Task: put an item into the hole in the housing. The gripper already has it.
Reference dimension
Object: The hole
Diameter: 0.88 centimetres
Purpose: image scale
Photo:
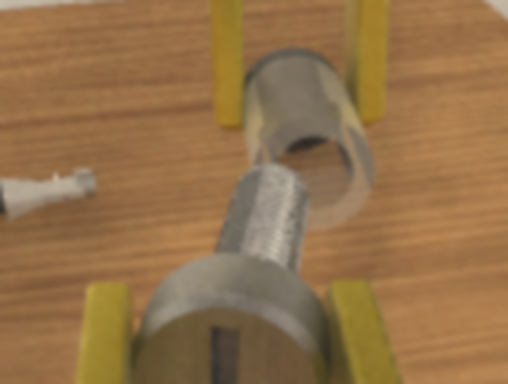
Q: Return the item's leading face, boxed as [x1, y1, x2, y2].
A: [234, 163, 309, 233]
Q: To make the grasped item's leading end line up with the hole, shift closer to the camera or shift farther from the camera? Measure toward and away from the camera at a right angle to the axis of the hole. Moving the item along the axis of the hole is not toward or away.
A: farther
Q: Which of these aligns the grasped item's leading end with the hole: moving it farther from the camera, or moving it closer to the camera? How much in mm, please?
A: farther, 1.6 mm
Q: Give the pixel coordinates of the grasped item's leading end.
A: (271, 198)
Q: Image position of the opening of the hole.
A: (313, 174)
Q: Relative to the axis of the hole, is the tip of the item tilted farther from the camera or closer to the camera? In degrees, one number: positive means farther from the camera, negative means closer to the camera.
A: 3.0
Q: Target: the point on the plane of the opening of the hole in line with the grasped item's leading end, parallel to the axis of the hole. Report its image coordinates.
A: (266, 170)
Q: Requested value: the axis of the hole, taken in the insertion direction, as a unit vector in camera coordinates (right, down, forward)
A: [-0.03, -0.37, 0.93]
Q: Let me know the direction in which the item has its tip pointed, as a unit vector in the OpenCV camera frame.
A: [0.14, -0.36, 0.92]
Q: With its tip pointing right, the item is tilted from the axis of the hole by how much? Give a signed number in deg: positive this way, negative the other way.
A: 9.4
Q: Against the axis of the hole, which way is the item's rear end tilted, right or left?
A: left
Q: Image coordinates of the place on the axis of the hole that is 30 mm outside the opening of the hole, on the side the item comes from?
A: (352, 312)
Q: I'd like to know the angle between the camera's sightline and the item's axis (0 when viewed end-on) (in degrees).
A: 23.8 degrees
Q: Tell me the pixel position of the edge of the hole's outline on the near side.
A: (305, 137)
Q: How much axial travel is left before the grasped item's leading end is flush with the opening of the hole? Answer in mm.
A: 7.2 mm
